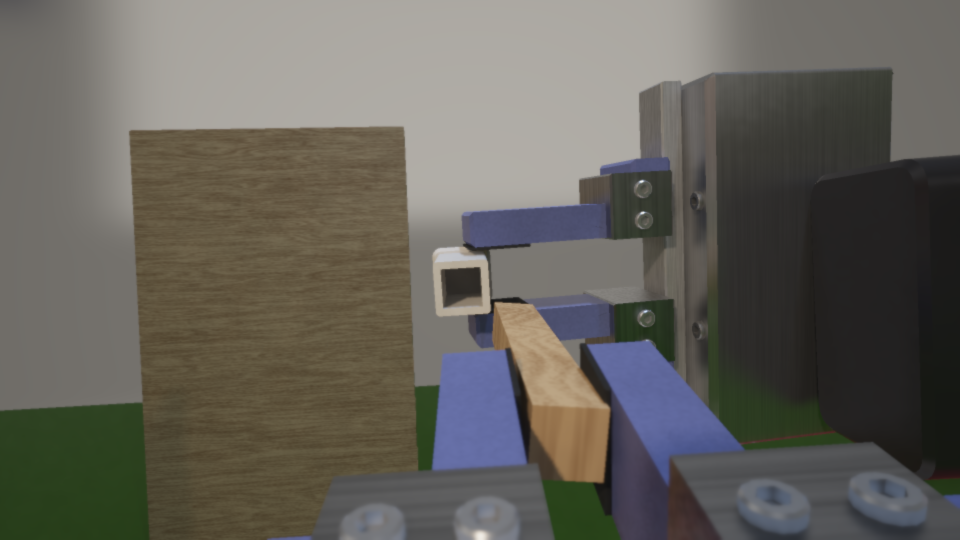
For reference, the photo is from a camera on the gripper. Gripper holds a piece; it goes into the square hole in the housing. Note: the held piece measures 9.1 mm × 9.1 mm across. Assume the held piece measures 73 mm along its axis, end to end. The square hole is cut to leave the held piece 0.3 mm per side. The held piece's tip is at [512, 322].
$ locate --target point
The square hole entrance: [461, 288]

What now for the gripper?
Turn the piece 7° anticlockwise, as seen from its back end. Move the piece 12.2 mm to the left and 8.2 mm toward the top of the picture. Then slide it straight in.

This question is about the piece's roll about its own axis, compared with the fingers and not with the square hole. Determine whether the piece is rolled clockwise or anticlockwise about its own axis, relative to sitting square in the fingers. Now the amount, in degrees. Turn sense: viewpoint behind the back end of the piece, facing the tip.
Clockwise, 7°

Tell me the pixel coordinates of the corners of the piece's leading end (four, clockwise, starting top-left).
[494, 302], [532, 304], [529, 341], [492, 339]

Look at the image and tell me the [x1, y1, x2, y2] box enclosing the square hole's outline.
[440, 266, 483, 309]

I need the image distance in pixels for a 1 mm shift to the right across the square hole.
4.2

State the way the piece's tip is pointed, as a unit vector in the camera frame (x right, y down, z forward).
[-0.03, -0.12, 0.99]

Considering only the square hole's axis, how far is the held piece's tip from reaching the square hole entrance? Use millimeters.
Hard to tell when looking along the axis: about 0 to 11 mm. A side view would help.

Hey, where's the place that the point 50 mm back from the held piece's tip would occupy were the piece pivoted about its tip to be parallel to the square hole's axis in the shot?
[536, 385]

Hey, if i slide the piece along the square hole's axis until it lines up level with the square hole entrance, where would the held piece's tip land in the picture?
[512, 321]
